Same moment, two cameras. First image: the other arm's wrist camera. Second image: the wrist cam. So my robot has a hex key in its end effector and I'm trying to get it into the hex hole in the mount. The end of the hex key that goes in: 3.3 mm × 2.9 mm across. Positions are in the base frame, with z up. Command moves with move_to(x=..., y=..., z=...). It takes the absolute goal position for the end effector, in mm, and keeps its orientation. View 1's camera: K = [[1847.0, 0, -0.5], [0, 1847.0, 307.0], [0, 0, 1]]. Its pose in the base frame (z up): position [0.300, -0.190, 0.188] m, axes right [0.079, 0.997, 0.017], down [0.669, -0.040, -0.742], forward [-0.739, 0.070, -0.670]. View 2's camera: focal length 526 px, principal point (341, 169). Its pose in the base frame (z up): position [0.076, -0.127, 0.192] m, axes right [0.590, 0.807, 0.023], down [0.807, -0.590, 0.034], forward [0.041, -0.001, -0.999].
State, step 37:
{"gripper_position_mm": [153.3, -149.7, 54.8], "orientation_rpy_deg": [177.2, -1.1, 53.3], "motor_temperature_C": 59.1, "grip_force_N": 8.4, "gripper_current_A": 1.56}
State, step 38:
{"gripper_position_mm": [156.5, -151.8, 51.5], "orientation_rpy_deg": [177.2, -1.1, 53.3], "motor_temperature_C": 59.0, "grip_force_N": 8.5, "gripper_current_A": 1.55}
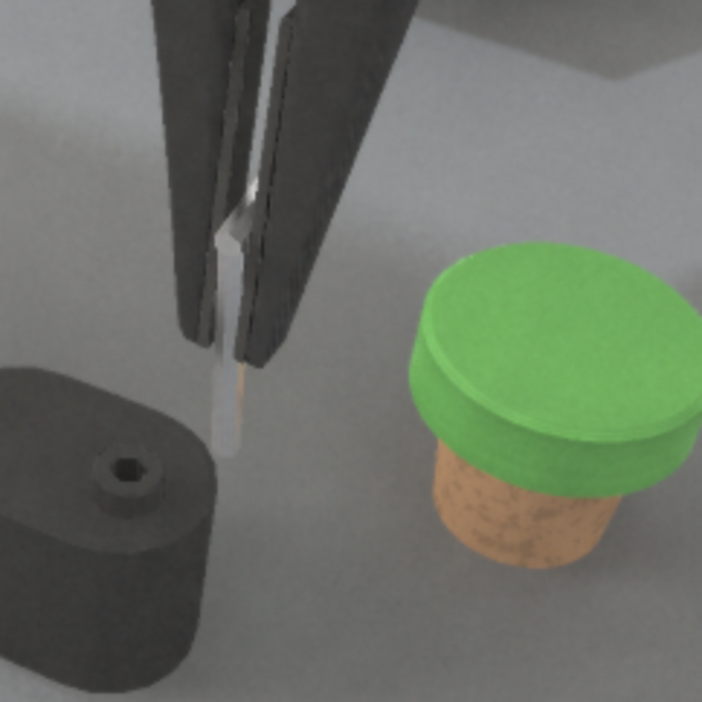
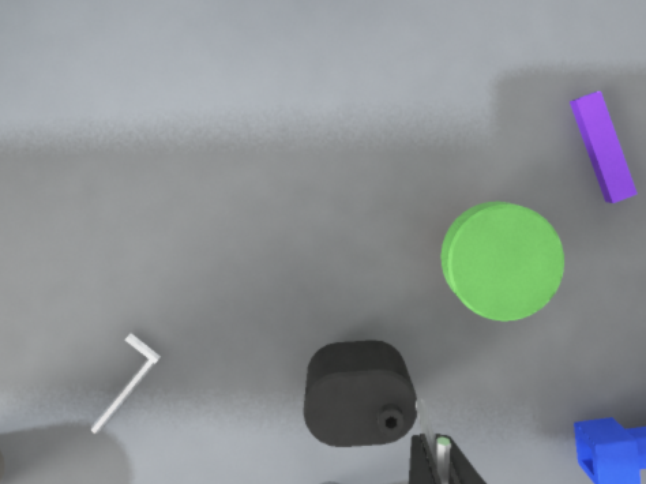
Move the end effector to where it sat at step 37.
move_to(x=153.3, y=-149.7, z=54.8)
